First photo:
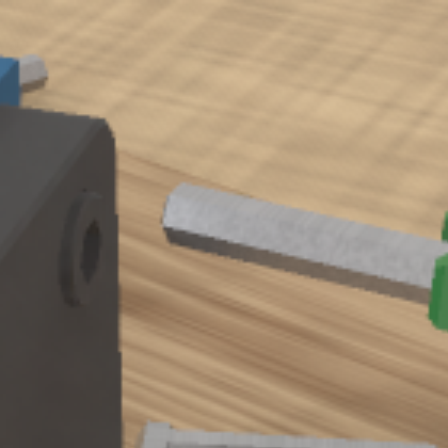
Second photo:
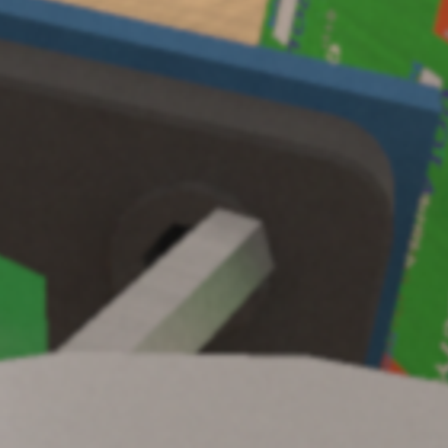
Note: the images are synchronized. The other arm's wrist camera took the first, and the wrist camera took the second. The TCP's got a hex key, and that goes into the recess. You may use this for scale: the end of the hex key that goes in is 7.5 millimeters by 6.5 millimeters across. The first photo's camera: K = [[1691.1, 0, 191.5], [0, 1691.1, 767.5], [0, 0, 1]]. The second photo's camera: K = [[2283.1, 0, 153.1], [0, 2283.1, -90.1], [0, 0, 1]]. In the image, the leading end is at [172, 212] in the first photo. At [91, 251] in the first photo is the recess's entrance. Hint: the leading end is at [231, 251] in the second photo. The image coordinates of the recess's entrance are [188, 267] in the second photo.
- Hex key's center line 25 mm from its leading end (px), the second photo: [150, 331]

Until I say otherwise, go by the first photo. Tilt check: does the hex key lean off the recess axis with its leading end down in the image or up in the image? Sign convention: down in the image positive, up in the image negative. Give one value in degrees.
-4

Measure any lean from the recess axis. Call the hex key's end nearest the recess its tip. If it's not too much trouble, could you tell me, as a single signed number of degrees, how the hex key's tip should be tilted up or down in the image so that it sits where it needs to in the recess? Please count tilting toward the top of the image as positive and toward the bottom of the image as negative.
-4°
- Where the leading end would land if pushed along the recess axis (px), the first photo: [98, 201]
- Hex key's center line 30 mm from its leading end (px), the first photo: [396, 264]

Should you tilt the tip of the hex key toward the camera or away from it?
toward

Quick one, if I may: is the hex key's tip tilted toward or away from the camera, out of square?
Away
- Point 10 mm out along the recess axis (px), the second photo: [177, 302]

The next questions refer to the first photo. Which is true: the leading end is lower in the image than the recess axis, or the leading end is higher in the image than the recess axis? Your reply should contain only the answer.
Higher

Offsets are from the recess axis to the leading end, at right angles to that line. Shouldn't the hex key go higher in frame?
No
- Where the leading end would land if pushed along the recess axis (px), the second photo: [239, 219]
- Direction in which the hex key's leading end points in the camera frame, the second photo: [0.26, -0.08, 0.96]

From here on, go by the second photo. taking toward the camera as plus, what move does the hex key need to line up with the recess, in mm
-5.3 mm
